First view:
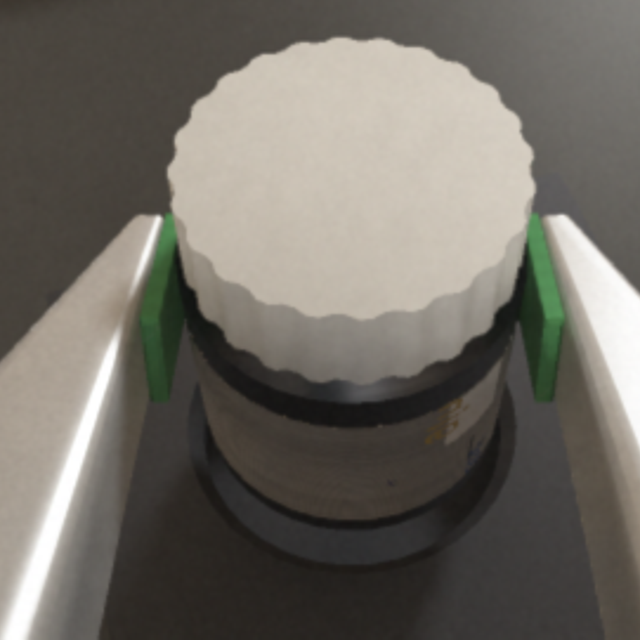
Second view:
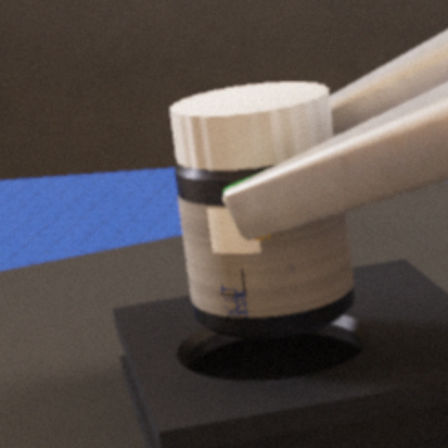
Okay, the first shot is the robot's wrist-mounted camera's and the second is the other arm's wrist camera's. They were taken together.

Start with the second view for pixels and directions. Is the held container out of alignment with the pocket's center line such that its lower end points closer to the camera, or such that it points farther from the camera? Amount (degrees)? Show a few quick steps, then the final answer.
If it were straight, the held container would be seen about 71° from end-on
It's seen about 71° from end-on
Its upper end leans 71 - 71 = 0°
Final answer: 0 degrees
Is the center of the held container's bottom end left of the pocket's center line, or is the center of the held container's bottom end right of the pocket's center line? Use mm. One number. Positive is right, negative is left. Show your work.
Lower end at [274, 312], pocket at [272, 343]
Gap along the axis ≈ 7.5 mm
Pushed straight in, it lands at [278, 342]
Its miss has a component of 5.9 px right
Scale that way ≈ 4.27 px/mm
Offset = 5.9 / 4.27 = 1.4 mm
Final answer: 1.4
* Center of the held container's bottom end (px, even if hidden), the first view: [352, 406]
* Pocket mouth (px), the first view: [351, 422]
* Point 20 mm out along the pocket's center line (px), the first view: [351, 351]
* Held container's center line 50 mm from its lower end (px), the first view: [351, 170]
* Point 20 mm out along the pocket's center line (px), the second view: [262, 261]
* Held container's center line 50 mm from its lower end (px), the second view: [249, 102]
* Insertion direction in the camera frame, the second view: [0.14, 0.97, 0.20]
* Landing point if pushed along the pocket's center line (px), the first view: [352, 430]
